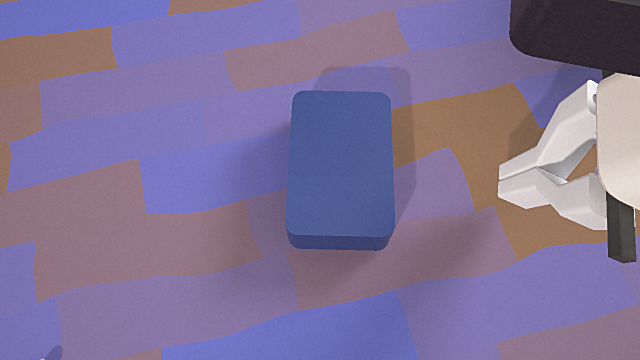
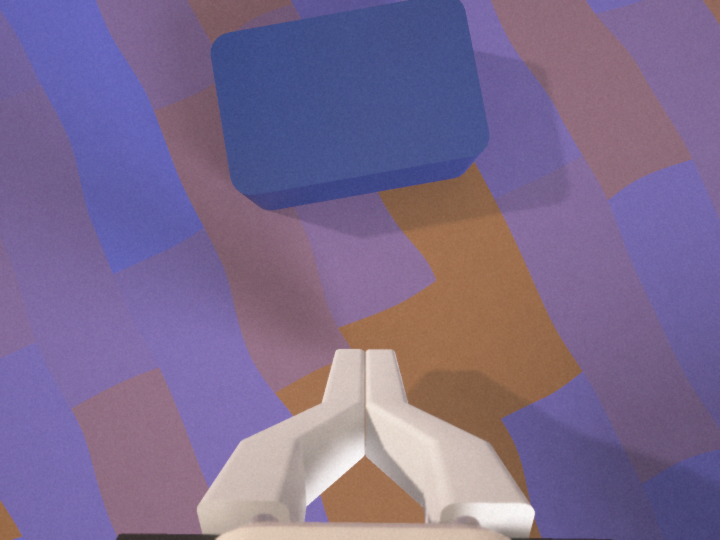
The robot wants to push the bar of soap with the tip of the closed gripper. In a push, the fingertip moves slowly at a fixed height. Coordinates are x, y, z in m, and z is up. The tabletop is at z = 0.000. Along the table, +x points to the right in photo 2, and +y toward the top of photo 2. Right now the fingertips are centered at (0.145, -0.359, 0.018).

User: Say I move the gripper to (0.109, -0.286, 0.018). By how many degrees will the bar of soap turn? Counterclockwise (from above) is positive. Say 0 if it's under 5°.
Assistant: -26
